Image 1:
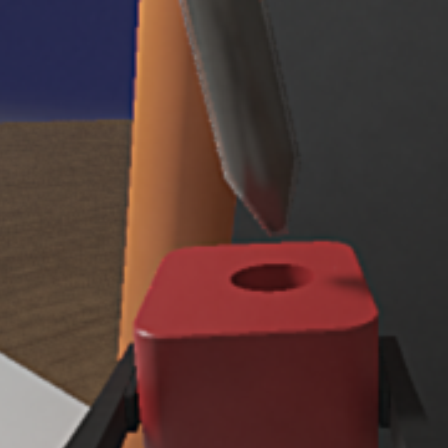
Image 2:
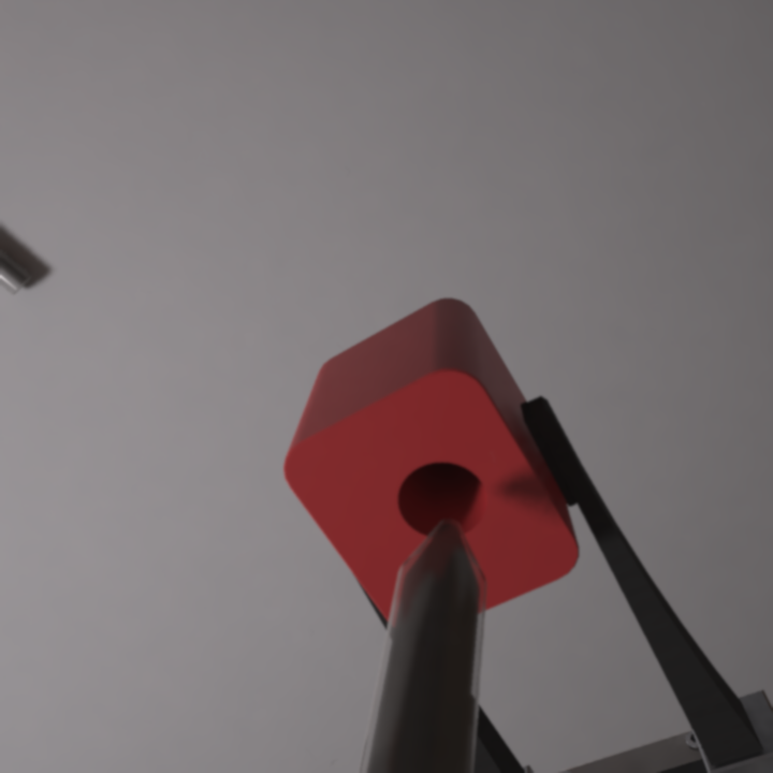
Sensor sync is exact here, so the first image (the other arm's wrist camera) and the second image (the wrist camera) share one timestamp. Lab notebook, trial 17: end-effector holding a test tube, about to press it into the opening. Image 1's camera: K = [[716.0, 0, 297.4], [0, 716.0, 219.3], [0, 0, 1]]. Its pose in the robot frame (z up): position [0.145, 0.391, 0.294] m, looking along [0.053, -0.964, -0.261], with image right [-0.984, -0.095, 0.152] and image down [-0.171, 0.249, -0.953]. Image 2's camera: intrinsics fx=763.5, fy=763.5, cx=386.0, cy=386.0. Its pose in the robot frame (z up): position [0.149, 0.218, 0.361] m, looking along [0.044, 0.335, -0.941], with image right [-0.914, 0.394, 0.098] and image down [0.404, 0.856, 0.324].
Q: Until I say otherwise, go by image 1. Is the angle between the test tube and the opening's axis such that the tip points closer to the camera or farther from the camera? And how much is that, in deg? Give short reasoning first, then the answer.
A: If it were straight, the test tube would be seen about 74° from end-on
It's seen about 69° from end-on
Its tail end leans 74 - 69 = 5° closer to the camera, so its tip points farther from the camera
Answer: 5 degrees farther

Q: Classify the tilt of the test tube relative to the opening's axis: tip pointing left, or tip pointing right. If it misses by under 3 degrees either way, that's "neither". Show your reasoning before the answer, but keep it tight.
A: Tip at (278, 232)
30 mm back along its center line: (235, 50)
If it were straight, that would be at (271, 44)
The difference has a component of 36.3 px left
At about 6.62 px/mm, that's 36.3 / 6.62 = 5.5 mm
Its tail end leans asin(5.5 / 30) = 11° that way, so its tip points right
Answer: Right
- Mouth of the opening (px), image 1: (272, 276)
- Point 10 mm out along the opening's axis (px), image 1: (270, 219)
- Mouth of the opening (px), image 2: (442, 501)
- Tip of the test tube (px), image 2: (450, 526)
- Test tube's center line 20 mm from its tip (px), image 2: (434, 636)
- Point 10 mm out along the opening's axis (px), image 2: (442, 537)
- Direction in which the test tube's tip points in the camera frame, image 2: [0.17, -0.55, 0.82]
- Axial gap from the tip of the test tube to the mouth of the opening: 7.7 mm
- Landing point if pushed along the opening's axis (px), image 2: (449, 498)
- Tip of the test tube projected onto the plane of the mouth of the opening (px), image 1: (279, 277)
